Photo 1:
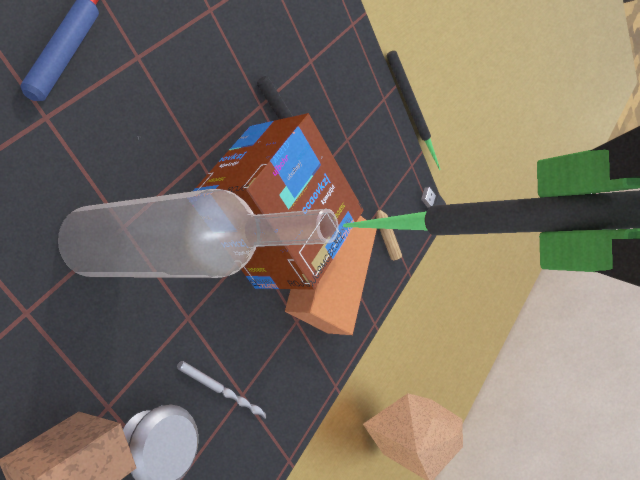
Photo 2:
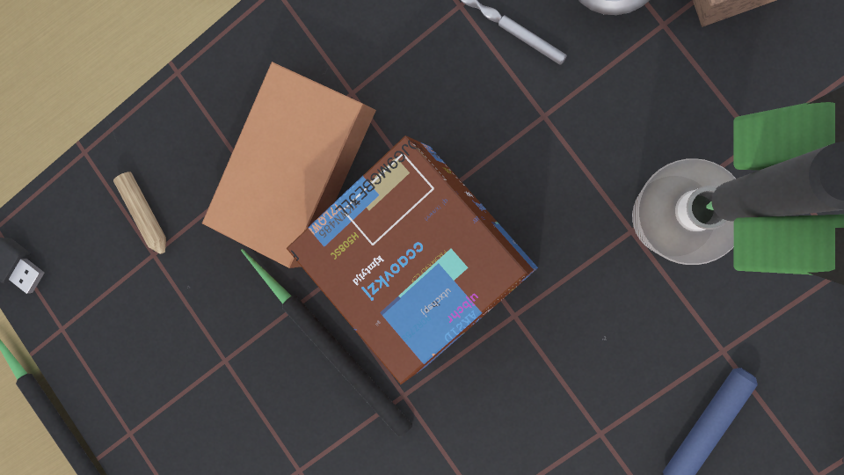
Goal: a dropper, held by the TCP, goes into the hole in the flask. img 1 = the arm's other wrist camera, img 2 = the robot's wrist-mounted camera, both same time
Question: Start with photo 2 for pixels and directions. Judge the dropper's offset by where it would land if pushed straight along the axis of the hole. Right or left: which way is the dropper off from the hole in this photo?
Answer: It's off to the left.
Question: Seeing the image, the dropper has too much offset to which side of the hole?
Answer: The left
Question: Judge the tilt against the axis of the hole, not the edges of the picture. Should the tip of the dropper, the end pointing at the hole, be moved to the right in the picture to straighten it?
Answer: Yes
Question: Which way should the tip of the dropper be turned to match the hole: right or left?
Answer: Right
